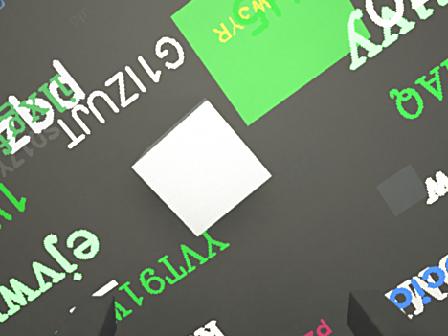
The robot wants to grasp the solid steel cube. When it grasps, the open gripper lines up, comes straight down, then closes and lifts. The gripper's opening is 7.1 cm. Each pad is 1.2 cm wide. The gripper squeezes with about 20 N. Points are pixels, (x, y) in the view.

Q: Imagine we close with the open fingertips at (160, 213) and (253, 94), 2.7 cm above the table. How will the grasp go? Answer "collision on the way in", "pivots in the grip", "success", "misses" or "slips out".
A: success
